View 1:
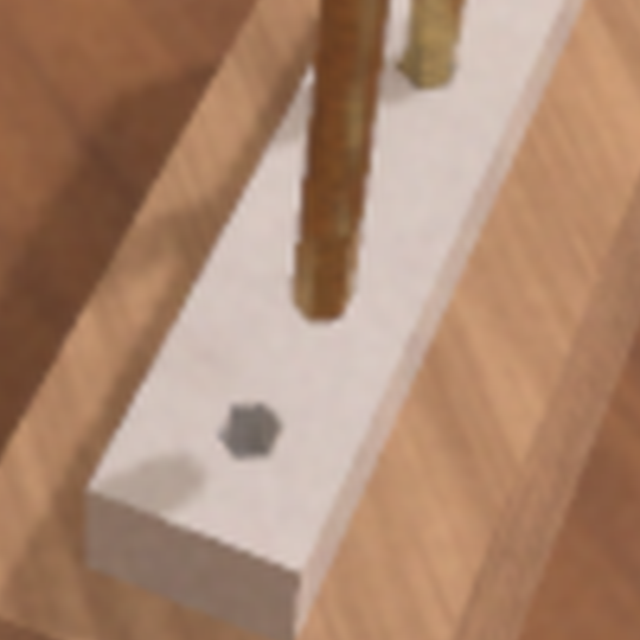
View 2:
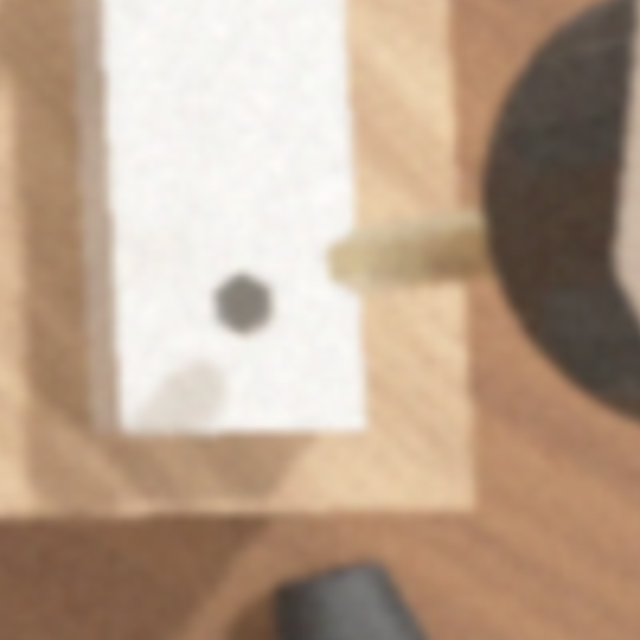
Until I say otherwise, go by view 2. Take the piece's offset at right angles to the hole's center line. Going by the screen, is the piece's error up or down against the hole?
The error is up on the screen.
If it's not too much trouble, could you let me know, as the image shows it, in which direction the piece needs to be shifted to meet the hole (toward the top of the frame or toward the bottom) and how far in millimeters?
Toward the bottom of the frame, 2.1 mm
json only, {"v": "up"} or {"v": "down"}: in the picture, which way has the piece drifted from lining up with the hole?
{"v": "up"}
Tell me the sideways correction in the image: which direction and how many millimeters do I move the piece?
Left, 3.3 mm
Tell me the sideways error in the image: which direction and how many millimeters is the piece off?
Right, 3.3 mm
